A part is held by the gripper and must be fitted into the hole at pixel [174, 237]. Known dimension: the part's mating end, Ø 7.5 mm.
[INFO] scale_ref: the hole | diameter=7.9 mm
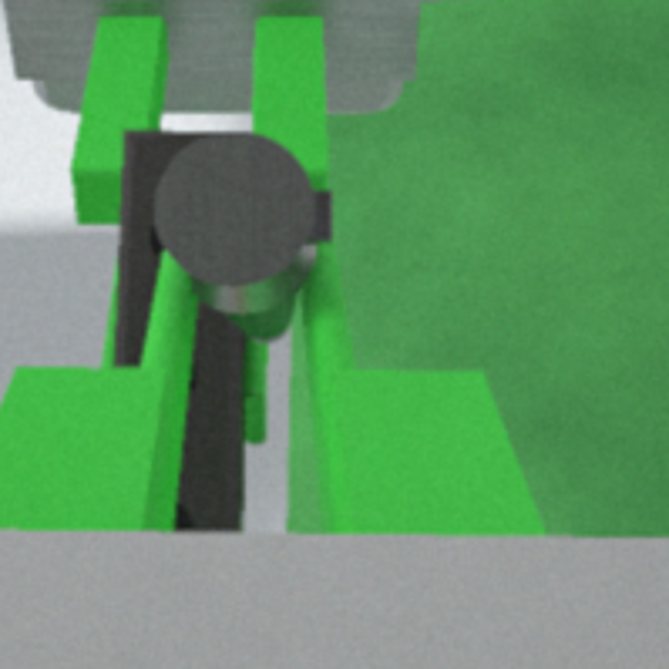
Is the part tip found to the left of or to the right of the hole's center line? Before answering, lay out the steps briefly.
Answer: Tip at (266, 319), hole at (174, 237)
Gap along the axis ≈ 2.7 mm
Pushed straight in, it lands at (266, 322)
Its miss has a component of 93.1 px right
Scale that way ≈ 6.48 px/mm
Offset = 93.1 / 6.48 = 14.4 mm
Answer: Right

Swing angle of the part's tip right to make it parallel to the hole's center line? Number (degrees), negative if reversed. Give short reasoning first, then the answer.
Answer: Tip at (266, 319)
50 mm back along its center line: (244, 241)
If it were straight, that would be at (260, 241)
The difference has a component of 16.2 px left
At about 8.7 px/mm, that's 16.2 / 8.7 = 1.9 mm
Its tail end leans asin(1.9 / 50) = 2° that way, so its tip points right
Answer: -2

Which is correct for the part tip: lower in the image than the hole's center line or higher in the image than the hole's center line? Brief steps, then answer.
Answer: Tip at (266, 319), hole at (174, 237)
Gap along the axis ≈ 2.7 mm
Pushed straight in, it lands at (266, 322)
Its miss has a component of 86.0 px toward the bottom of the picture
Scale that way ≈ 6.4 px/mm
Offset = 86.0 / 6.4 = 13.4 mm
Answer: Lower
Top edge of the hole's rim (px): (174, 213)
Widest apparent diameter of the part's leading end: 50 px
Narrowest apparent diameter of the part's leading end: 49 px
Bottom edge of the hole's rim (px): (173, 262)
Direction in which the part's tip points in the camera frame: [0.07, 0.33, 0.94]
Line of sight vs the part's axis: 11 degrees
